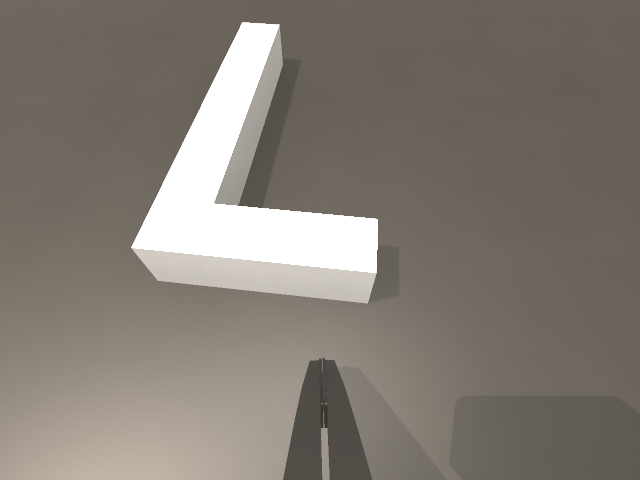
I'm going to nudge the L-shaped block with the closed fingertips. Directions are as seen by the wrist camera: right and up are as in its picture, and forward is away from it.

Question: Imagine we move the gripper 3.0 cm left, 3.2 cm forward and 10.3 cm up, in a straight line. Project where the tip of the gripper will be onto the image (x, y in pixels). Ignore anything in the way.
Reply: [248, 84]

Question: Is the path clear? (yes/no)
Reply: no

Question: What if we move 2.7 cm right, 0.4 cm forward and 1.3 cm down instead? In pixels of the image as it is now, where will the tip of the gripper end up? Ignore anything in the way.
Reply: [407, 405]

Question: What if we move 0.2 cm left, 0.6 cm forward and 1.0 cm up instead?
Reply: [316, 333]
